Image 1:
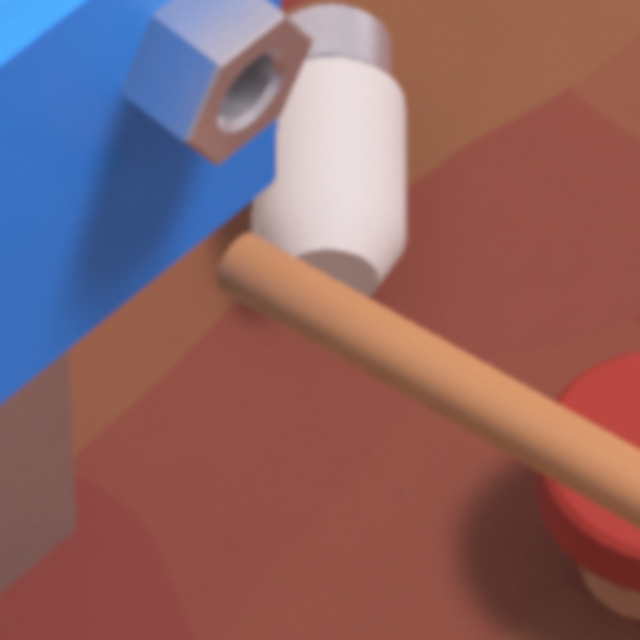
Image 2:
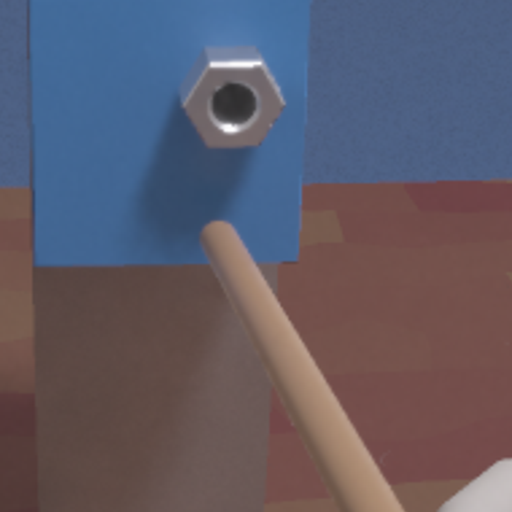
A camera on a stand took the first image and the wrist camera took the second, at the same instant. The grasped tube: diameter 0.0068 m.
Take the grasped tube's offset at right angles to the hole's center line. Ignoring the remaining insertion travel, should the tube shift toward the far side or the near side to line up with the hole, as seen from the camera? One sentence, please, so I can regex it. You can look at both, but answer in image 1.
It should shift toward the near side.

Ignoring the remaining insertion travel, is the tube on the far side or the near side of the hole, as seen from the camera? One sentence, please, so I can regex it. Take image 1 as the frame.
It is on the far side.

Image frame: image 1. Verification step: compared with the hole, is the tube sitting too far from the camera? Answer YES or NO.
YES

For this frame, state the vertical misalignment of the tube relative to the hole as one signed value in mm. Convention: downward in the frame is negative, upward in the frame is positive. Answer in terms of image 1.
-14.7 mm

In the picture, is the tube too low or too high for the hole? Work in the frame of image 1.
It's too low in the picture.

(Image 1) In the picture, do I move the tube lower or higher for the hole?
Move it higher in the picture.

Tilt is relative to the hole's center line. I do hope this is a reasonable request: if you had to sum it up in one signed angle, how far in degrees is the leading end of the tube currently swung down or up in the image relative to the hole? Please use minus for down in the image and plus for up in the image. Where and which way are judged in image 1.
-8°

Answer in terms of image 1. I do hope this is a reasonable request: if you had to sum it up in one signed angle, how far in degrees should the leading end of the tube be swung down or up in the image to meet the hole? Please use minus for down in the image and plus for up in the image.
+8°

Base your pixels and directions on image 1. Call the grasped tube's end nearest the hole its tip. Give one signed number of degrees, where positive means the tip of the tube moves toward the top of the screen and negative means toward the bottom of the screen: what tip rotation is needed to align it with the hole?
8

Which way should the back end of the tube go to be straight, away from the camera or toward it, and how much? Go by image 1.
Away from the camera, 3 degrees.
